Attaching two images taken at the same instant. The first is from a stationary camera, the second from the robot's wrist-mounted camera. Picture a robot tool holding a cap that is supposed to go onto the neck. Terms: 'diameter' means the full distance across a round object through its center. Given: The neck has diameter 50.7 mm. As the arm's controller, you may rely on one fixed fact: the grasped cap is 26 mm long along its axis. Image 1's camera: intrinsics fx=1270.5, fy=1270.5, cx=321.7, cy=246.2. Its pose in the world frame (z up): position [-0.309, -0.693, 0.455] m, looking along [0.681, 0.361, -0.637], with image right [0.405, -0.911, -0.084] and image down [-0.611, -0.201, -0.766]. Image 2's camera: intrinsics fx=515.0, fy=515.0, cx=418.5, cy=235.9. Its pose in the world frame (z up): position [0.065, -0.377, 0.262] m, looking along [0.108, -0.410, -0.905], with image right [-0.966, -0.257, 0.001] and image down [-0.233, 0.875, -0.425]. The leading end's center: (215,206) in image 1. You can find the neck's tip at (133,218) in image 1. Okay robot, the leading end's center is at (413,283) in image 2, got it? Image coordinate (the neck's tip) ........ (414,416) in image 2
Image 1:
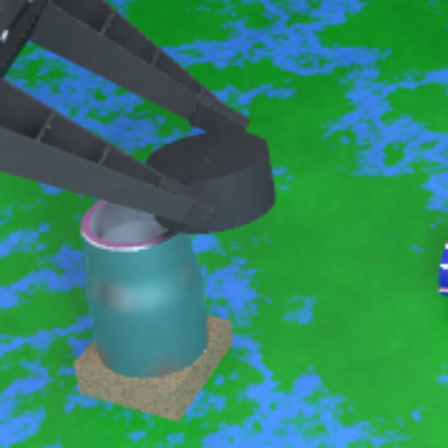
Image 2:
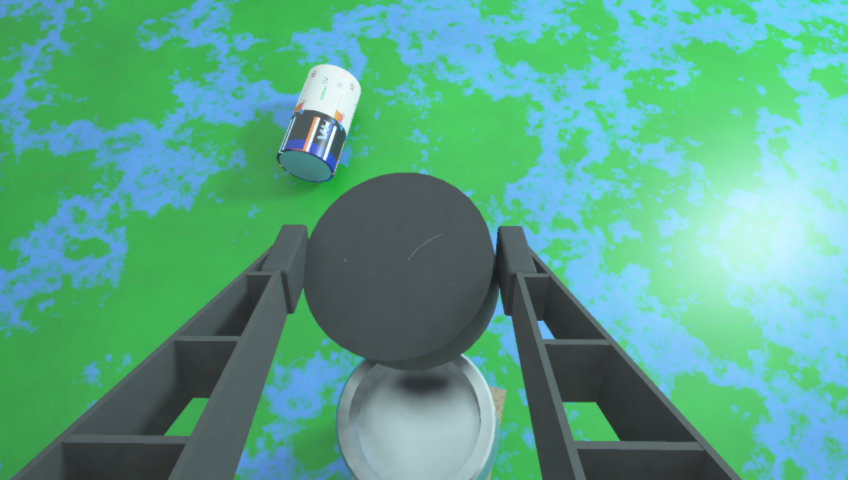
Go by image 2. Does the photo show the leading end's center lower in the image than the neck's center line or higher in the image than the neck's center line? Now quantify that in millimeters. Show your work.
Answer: Leading end at (413,283), neck at (414,416)
Gap along the axis ≈ 9.5 mm
Pushed straight on, it lands at (416,293)
Its miss has a component of 122.5 px up in the image
Scale that way ≈ 3.0 px/mm
Offset = 122.5 / 3.0 = 40.8 mm
So: Higher, 40.8 mm
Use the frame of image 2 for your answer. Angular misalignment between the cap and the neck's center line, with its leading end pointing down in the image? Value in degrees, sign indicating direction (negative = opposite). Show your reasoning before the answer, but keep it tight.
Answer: Leading end at (413,283)
20 mm back along its center line: (399,266)
If it were straight, that would be at (407,259)
The difference has a component of 6.3 px down in the image
At about 3.09 px/mm, that's 6.3 / 3.09 = 2.0 mm
Its tail end leans asin(2.0 / 20) = 6° that way, so its leading end points up in the image
So: -6
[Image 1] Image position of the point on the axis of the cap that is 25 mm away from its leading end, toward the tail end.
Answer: (206,156)
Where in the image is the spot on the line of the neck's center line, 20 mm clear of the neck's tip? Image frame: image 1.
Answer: (127,182)
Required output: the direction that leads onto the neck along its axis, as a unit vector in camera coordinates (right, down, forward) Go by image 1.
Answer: [0.05, 0.82, 0.57]
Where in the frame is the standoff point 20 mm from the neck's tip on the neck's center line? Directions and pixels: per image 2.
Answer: (407,406)
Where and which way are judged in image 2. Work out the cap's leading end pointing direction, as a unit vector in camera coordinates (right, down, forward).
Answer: [0.21, 0.34, 0.92]
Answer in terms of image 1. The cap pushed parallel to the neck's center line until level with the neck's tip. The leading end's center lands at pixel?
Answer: (217,223)
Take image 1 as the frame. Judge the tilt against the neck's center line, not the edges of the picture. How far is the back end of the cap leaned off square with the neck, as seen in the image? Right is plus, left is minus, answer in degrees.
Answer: -3°
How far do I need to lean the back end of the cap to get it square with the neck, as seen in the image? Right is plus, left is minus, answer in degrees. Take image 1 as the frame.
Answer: 3°
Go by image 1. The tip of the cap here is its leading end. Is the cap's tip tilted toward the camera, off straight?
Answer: Yes.
